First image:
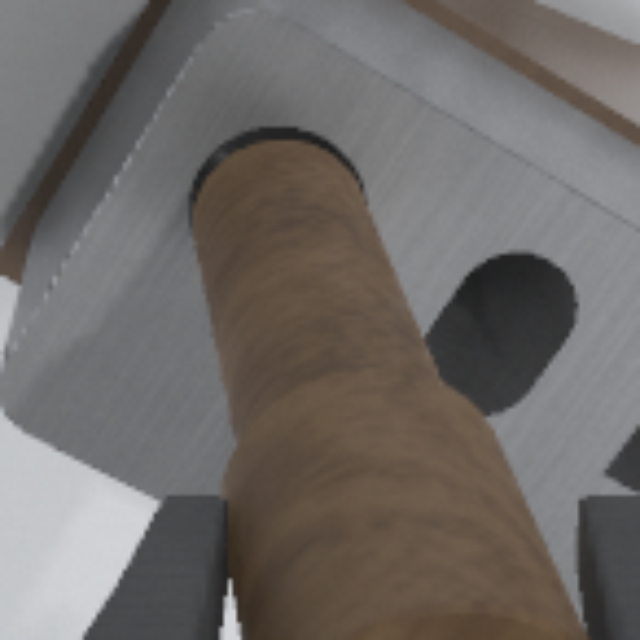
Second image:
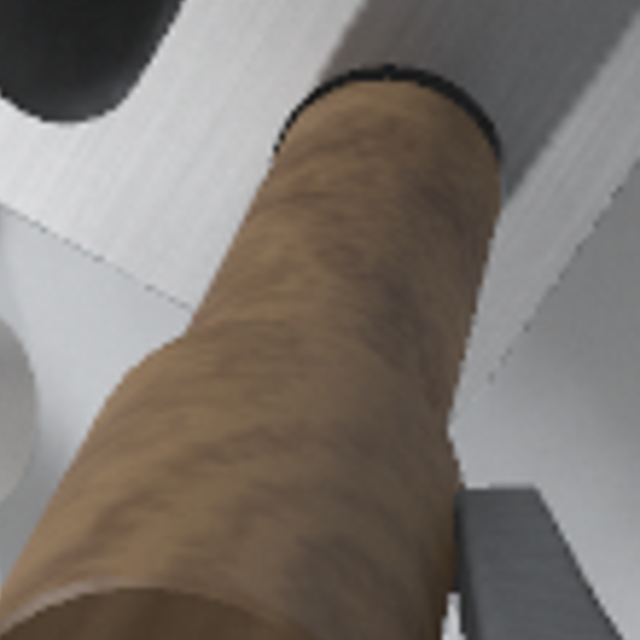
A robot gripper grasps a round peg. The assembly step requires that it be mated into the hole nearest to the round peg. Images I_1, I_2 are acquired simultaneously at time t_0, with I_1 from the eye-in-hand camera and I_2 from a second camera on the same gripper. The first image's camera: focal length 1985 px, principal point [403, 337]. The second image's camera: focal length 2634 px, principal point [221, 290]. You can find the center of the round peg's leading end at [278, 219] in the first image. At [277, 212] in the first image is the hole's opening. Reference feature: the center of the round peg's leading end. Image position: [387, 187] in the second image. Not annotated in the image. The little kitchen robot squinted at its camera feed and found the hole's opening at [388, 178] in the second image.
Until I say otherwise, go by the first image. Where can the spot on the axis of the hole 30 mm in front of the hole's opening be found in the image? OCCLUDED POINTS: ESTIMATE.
[284, 317]

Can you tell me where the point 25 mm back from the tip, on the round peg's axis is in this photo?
[307, 310]

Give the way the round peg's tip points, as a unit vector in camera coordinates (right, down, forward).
[-0.17, -0.43, 0.89]

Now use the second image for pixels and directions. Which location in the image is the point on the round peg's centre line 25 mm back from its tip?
[349, 289]

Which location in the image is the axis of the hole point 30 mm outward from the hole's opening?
[380, 310]

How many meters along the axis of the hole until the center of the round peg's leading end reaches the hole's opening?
0.0022 m

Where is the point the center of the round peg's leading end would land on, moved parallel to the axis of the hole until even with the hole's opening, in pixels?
[387, 178]

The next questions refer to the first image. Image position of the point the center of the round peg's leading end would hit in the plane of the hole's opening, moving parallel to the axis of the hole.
[278, 212]

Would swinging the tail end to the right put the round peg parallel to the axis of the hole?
No

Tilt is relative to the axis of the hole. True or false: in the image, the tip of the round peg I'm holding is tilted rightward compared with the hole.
False

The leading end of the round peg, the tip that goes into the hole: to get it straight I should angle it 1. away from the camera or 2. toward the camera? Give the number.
1

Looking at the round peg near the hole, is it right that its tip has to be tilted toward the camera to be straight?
No
